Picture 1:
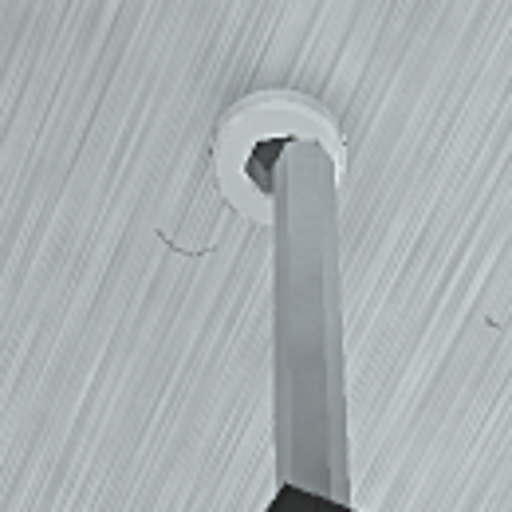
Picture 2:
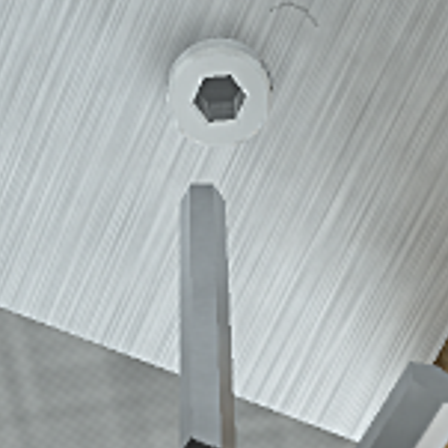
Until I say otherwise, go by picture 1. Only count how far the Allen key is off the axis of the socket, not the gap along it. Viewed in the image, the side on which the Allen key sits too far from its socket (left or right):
Right
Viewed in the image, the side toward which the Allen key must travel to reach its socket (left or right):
Left
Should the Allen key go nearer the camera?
No
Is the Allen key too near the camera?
Yes
